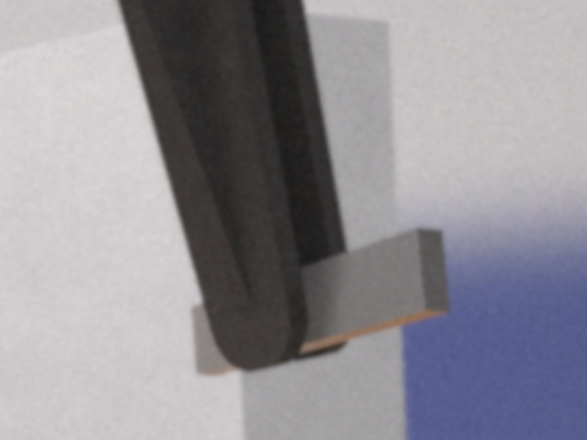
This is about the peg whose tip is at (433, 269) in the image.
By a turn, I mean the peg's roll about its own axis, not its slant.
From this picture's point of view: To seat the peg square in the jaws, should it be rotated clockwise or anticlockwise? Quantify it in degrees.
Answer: Anticlockwise, 12 degrees
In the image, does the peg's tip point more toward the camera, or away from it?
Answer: Toward
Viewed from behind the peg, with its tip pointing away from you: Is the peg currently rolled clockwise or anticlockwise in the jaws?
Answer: Anticlockwise
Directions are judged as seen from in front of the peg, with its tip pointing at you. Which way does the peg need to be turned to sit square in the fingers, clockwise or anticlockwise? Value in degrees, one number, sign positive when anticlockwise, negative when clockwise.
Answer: +12
